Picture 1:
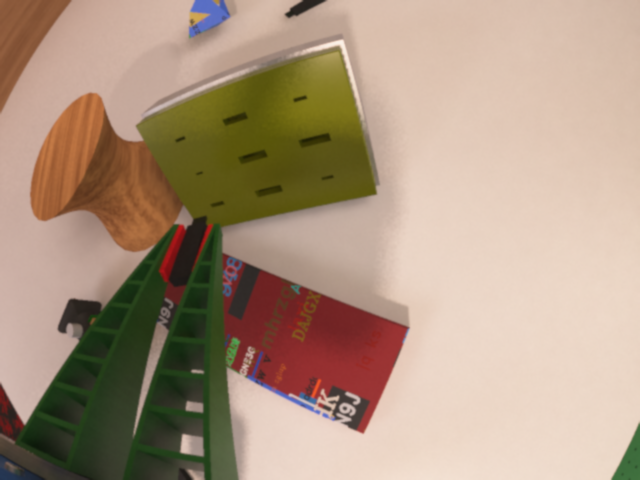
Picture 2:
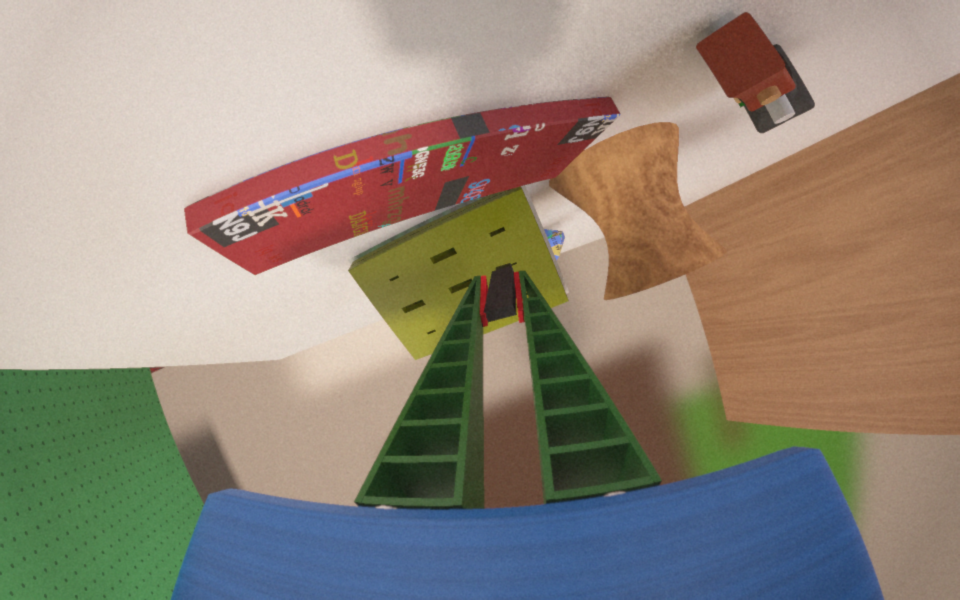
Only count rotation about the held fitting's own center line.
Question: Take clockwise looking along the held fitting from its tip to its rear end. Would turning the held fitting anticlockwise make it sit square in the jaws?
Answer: yes

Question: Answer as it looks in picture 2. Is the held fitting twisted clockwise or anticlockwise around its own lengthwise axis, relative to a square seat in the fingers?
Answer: anticlockwise

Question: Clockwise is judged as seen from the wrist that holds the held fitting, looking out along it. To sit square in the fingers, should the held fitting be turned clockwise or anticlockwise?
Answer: clockwise

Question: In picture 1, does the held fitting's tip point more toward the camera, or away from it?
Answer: away

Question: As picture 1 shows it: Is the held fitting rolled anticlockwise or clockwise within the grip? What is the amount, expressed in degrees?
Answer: 12.8° anticlockwise
